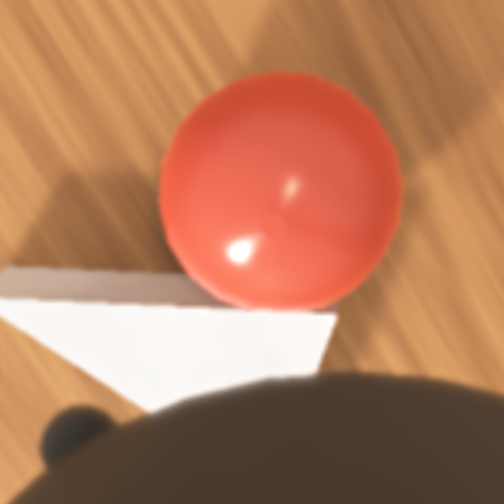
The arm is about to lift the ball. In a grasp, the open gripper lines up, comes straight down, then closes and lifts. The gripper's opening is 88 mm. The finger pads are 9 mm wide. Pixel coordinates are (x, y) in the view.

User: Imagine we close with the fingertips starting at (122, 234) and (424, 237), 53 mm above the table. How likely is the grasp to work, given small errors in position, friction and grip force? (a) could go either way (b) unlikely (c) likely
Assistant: a
